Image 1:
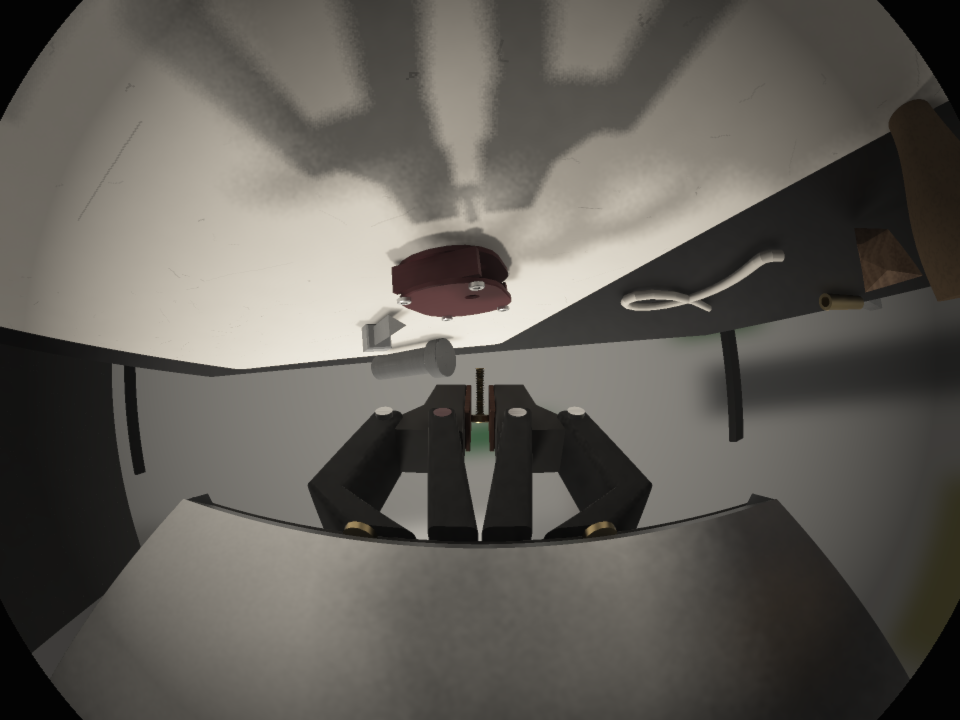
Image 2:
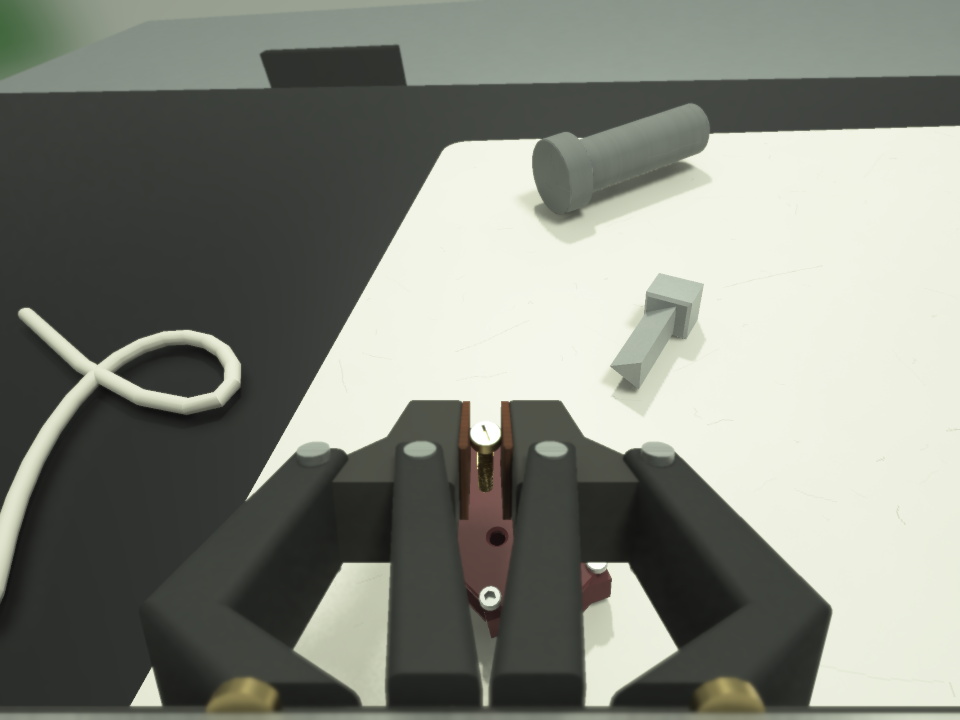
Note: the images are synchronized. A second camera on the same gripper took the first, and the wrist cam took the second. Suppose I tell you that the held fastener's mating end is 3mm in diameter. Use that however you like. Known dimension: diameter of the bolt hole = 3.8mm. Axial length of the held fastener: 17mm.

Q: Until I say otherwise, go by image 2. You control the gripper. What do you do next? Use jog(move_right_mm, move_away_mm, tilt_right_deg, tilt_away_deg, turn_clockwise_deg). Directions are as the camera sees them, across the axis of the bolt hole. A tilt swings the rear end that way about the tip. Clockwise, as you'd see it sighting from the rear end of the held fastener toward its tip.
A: jog(0.4, 2.8, -6, 3, 0)
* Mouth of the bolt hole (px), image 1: (472, 296)
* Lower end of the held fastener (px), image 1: (480, 368)
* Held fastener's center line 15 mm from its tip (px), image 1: (480, 415)
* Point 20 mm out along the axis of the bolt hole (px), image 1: (478, 356)
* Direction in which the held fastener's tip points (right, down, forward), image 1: [0.00, -0.99, 0.11]
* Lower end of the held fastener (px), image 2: (485, 486)
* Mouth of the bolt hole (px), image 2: (497, 536)
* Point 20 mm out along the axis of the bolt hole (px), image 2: (487, 485)
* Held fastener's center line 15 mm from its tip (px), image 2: (485, 439)
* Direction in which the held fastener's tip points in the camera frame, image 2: [0.00, 0.71, 0.71]
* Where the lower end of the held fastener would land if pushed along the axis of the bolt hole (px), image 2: (497, 548)
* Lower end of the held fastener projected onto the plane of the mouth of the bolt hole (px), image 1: (471, 294)

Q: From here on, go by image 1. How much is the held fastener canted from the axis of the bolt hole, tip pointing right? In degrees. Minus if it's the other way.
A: +6
